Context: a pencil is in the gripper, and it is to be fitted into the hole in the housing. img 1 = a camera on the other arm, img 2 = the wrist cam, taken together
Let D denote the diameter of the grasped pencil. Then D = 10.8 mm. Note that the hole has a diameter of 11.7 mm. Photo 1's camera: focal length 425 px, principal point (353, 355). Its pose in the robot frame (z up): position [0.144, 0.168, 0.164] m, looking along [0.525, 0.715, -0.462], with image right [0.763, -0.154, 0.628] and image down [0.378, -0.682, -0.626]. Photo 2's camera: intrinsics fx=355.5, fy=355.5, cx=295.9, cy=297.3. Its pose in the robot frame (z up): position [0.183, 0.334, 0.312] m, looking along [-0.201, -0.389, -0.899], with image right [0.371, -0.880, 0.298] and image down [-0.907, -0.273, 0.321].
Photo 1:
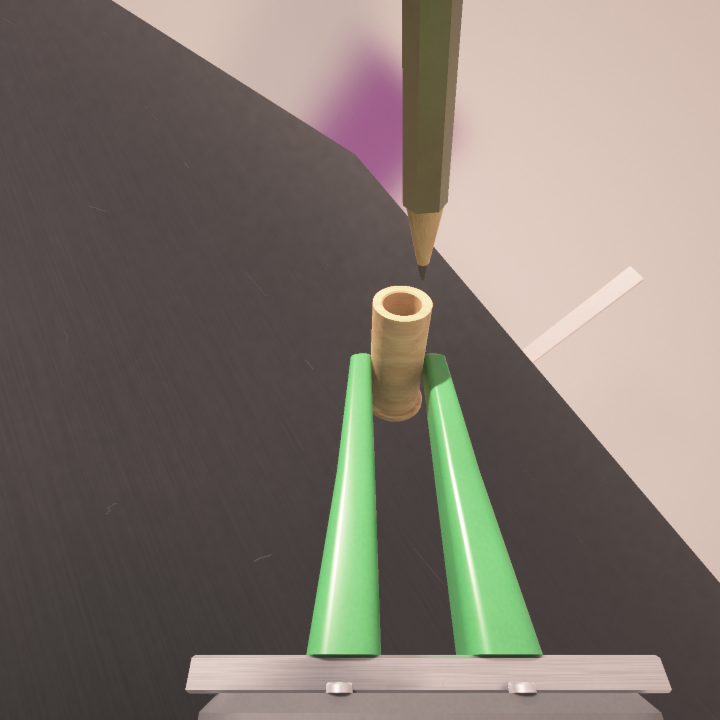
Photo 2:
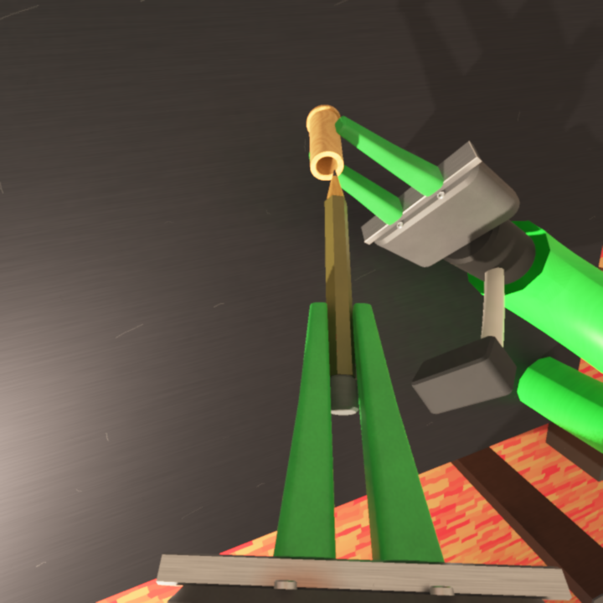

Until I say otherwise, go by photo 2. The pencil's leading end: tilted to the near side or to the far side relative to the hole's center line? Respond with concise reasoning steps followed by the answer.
Leading end at (334, 170)
50 mm back along its center line: (337, 249)
If it were straight, that would be at (341, 242)
The difference has a component of 6.7 px to the far side
At about 1.56 px/mm, that's 6.7 / 1.56 = 4.3 mm
Its tail end leans asin(4.3 / 50) = 5° that way, so its leading end points to the near side
=> near side
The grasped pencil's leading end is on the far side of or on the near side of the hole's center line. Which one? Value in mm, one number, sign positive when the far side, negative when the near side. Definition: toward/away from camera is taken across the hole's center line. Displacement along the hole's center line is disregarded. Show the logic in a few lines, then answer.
Photo 2: leading end at (334, 170), hole at (326, 166)
Photo 1: leading end at (422, 279), hole at (402, 302)
Let g be the gap along the axis, d the offset away from photo 2's camera, and s the offset to the right in photo 2
s ≈ 3.8 mm
In photo 2 it looks 2.4 mm out along the axis: 0.58 g + 0.81 d - 0.01 s = 2.4
In photo 1 it looks 6.9 mm out along the axis: 0.81 g - 0.48 d - 0.35 s = 6.9
Solving: g = 8.4 mm, d = -3.0 mm
=> -3.0
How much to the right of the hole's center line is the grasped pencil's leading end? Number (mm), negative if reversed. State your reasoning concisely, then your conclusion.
Leading end at (334, 170), hole at (326, 166)
Gap along the axis ≈ 8.4 mm
Pushed straight in, it lands at (333, 160)
Its miss has a component of 7.3 px right
Scale that way ≈ 1.91 px/mm
Offset = 7.3 / 1.91 = 3.8 mm
=> +3.8
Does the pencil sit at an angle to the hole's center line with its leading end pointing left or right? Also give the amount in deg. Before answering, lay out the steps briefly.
Leading end at (334, 170)
50 mm back along its center line: (337, 249)
If it were straight, that would be at (341, 242)
The difference has a component of 4.2 px left
At about 2.31 px/mm, that's 4.2 / 2.31 = 1.8 mm
Its tail end leans asin(1.8 / 50) = 2° that way, so its leading end points right
=> right, 2°
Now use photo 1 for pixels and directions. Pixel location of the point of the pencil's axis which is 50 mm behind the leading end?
(430, 68)
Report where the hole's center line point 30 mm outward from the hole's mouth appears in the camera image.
(412, 203)
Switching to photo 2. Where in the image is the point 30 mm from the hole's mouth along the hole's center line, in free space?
(329, 204)
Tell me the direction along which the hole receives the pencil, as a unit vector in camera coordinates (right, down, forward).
[0.01, -0.82, 0.57]
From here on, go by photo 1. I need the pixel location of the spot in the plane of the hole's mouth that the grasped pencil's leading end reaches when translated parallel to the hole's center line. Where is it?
(419, 303)
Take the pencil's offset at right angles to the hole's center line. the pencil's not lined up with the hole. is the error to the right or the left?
to the right
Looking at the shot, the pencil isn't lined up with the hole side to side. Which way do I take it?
Left
